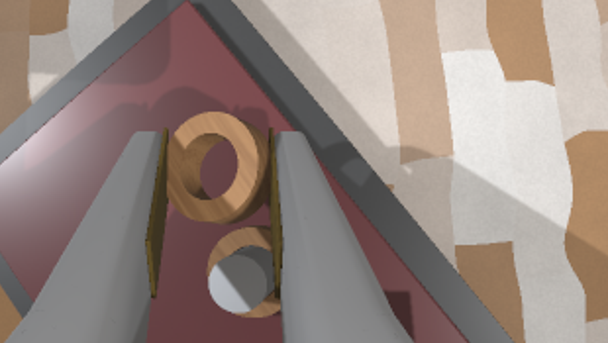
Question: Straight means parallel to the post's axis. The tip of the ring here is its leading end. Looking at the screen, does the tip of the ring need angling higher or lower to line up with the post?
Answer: Higher
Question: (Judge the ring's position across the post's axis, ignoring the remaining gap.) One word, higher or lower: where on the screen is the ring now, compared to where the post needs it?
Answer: higher
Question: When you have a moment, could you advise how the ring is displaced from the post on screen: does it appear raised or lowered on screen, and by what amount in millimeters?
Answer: Raised, 22.3 mm
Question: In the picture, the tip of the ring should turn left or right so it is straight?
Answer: left
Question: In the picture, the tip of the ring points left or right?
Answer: right
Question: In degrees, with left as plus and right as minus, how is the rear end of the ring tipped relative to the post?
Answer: +16°
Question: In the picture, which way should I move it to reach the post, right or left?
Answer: right
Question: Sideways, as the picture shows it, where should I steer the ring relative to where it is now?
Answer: Further right
